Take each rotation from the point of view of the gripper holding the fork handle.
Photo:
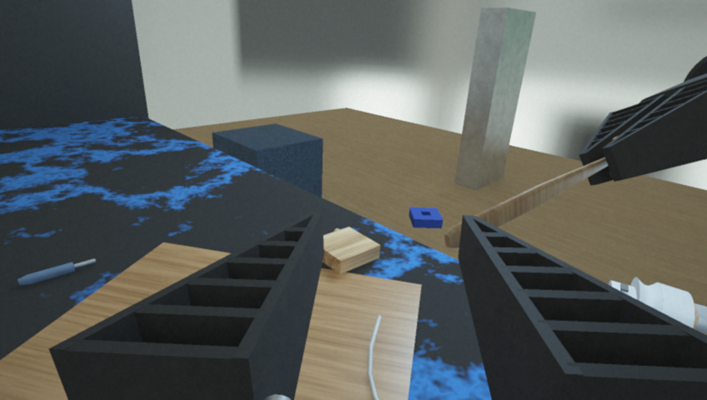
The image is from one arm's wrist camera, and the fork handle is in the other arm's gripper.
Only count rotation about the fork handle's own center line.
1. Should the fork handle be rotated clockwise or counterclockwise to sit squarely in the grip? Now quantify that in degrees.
Clockwise, 23.4°
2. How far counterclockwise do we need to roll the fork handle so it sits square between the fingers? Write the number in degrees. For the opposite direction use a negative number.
-23.4
